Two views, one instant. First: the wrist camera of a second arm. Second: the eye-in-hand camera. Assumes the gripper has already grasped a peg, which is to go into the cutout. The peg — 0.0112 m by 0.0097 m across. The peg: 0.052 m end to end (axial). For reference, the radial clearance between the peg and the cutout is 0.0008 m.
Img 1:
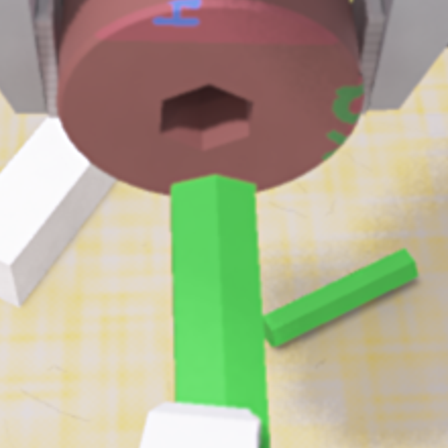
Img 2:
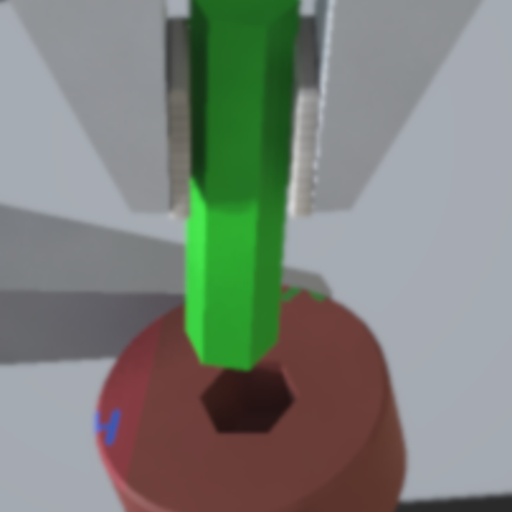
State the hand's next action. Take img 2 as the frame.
Swing the peg's tail end 13 degrees to the left and 4 degrees away from the viewer, pivoting on its tip. Then push it straight in.
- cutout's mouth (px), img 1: [206, 118]
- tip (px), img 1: [211, 194]
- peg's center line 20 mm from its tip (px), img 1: [219, 362]
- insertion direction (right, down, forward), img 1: [-0.02, -0.73, 0.68]
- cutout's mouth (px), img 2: [248, 396]
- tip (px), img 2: [231, 335]
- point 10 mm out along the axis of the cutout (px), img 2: [232, 345]
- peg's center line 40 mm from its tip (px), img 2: [241, 85]
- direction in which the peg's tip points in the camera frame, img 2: [-0.02, 0.73, 0.68]
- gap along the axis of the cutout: 11.4 mm
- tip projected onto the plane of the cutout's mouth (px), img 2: [250, 394]
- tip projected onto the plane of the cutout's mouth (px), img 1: [208, 119]

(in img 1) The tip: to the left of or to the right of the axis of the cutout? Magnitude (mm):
right, 0.4 mm
